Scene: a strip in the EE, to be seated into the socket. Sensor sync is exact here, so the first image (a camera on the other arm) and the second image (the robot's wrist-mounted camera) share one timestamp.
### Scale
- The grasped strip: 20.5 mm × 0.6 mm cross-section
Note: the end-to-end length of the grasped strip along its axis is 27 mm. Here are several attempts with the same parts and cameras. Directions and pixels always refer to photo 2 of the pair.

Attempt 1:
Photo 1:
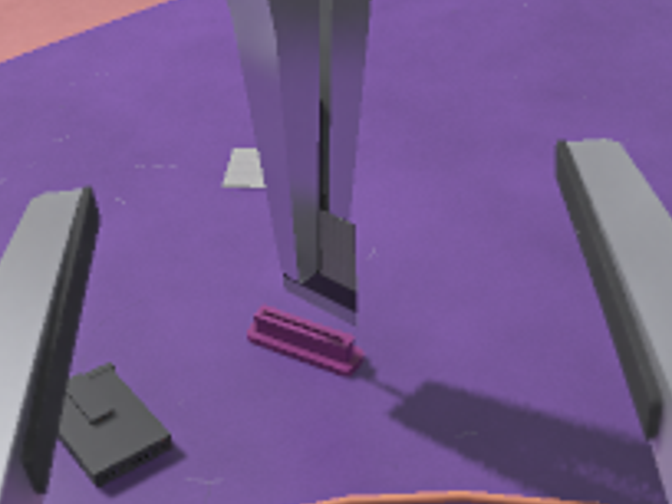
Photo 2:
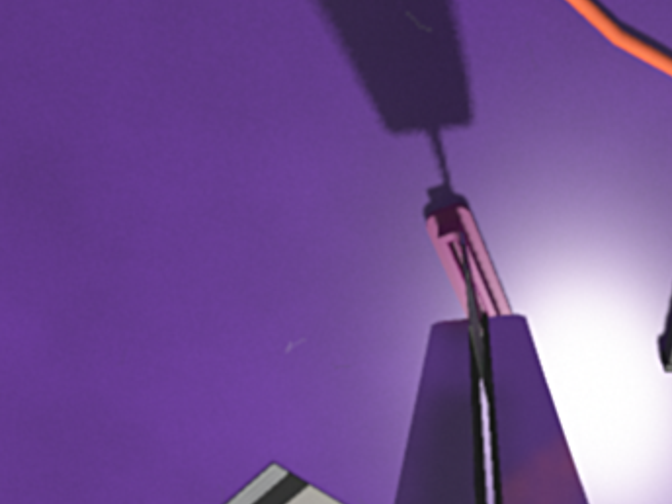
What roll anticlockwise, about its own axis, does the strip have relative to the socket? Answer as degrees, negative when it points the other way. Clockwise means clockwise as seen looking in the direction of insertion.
-10

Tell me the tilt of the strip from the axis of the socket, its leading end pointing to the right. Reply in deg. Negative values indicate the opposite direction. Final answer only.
-1

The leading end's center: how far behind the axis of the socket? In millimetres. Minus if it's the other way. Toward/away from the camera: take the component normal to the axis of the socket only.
-6

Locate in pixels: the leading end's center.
(473, 286)

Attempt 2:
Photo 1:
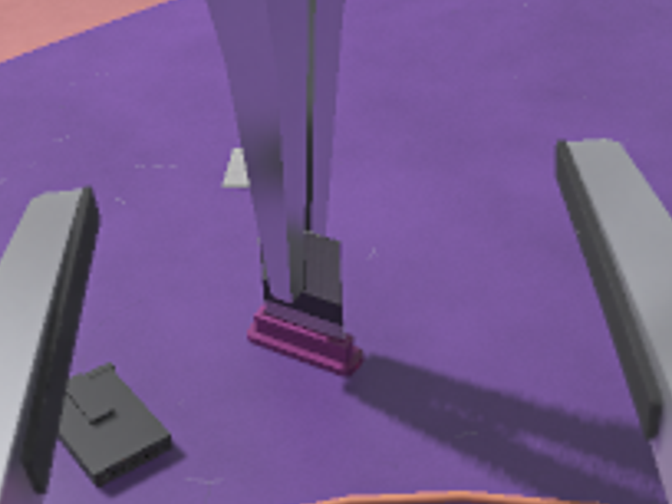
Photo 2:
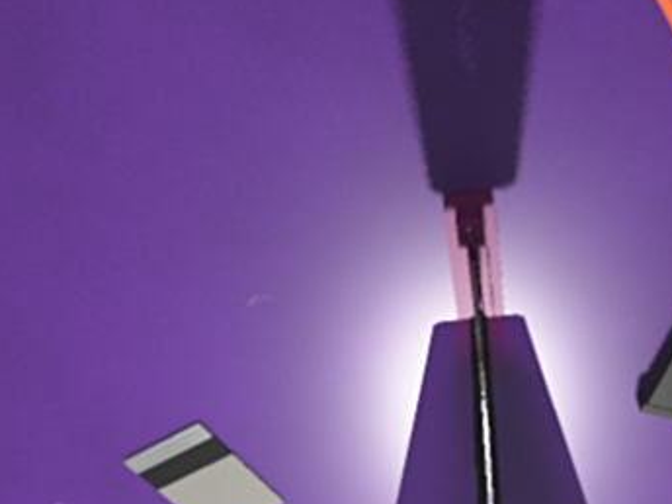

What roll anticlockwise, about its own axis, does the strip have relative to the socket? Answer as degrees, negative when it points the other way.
0

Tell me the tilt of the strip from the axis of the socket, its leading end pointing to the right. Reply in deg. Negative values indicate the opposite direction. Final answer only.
0

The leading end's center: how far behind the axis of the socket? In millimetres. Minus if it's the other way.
0

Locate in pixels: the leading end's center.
(476, 285)

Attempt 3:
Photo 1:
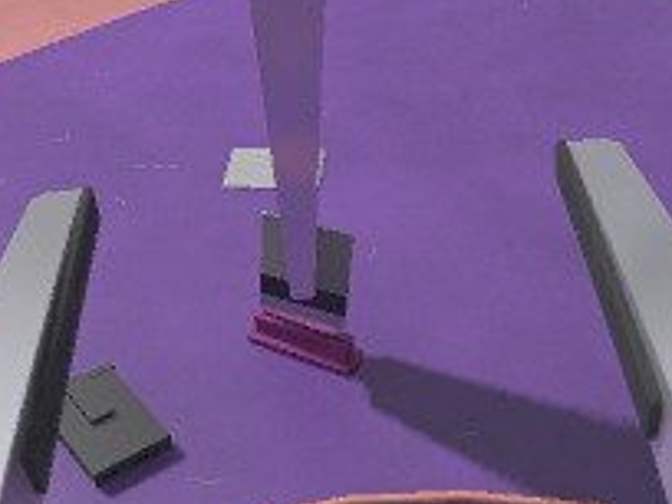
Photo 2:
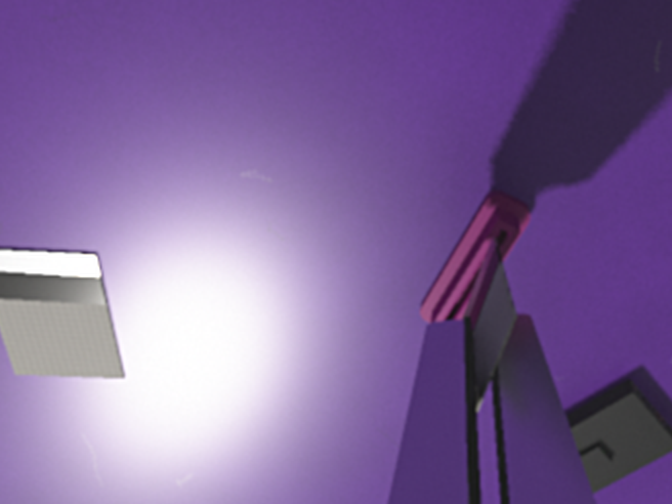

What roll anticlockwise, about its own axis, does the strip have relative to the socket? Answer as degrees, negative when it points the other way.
10

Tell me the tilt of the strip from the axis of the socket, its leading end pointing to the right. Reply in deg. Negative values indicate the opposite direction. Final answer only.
-3

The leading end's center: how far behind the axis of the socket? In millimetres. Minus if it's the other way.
0

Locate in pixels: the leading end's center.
(474, 290)

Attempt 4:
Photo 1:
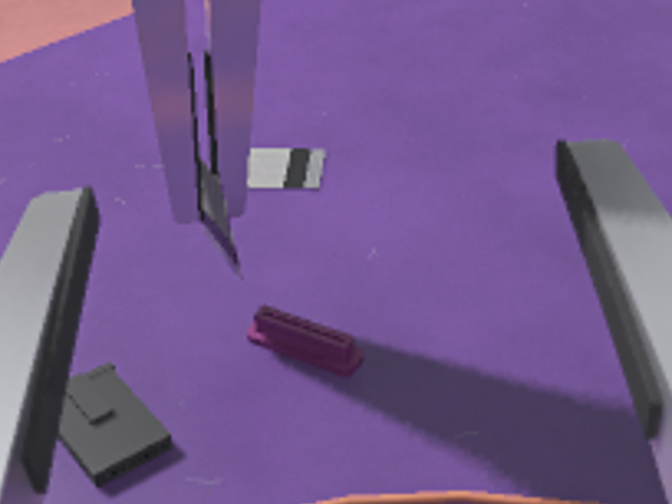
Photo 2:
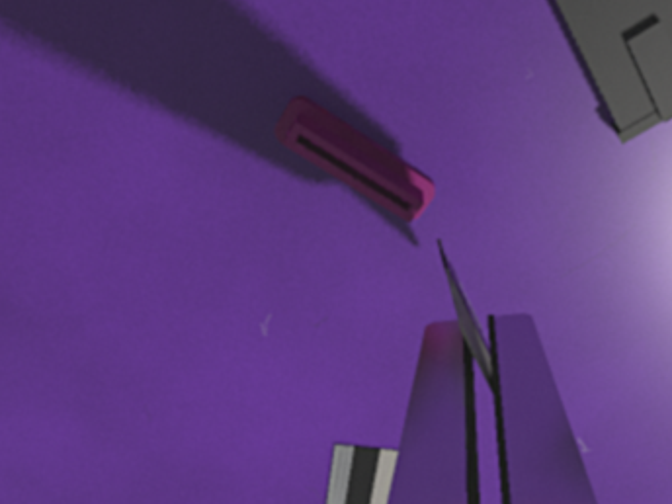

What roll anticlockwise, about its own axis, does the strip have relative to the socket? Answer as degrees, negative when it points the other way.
-32

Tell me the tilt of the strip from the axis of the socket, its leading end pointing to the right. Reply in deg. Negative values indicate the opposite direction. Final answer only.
-5

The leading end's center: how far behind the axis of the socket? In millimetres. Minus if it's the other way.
16

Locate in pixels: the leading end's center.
(461, 288)

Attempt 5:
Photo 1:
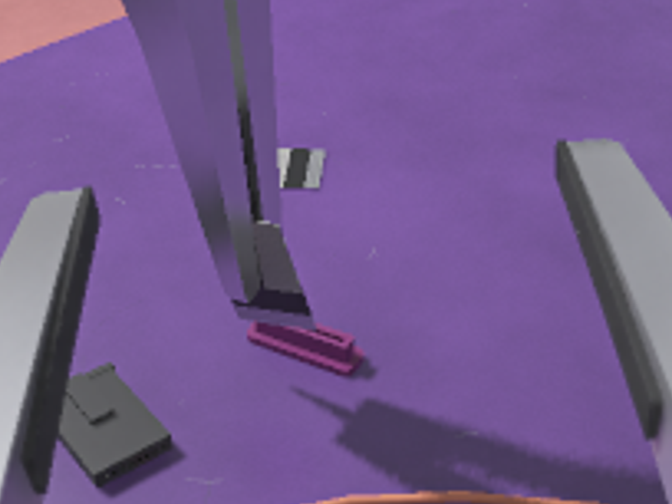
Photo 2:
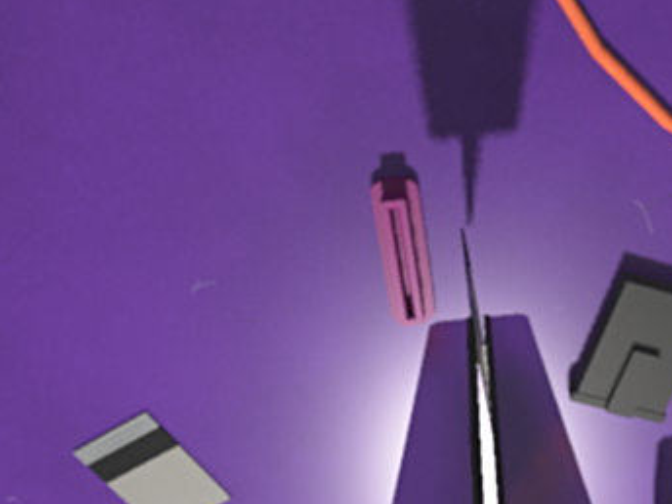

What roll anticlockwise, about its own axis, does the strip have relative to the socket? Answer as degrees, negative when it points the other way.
0

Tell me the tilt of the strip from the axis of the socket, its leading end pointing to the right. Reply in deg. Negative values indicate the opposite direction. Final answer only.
-7

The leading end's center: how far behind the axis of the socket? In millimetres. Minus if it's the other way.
-3

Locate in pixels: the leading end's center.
(467, 279)

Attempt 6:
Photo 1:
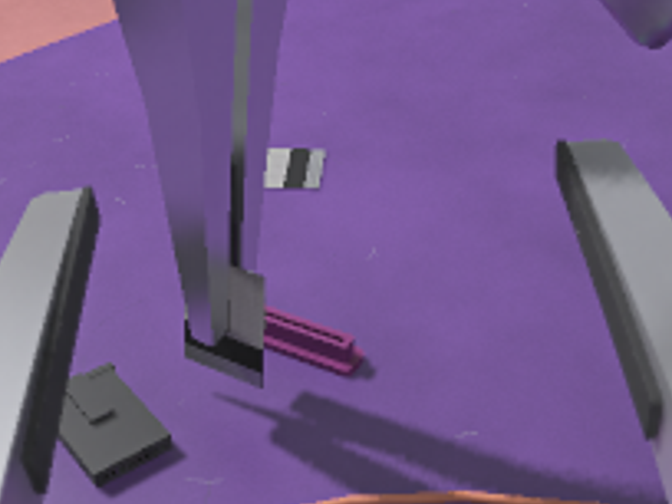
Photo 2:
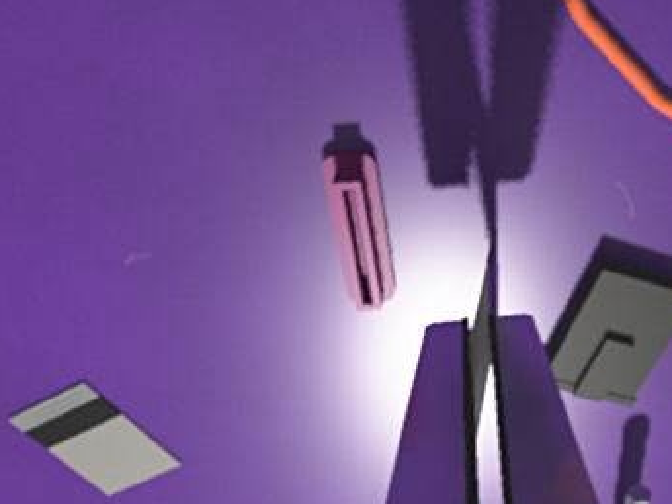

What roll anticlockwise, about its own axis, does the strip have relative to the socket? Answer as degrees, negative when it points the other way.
-2

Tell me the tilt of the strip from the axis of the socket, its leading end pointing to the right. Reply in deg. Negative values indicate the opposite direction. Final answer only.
10

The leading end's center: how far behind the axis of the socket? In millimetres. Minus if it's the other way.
5

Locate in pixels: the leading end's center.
(497, 280)
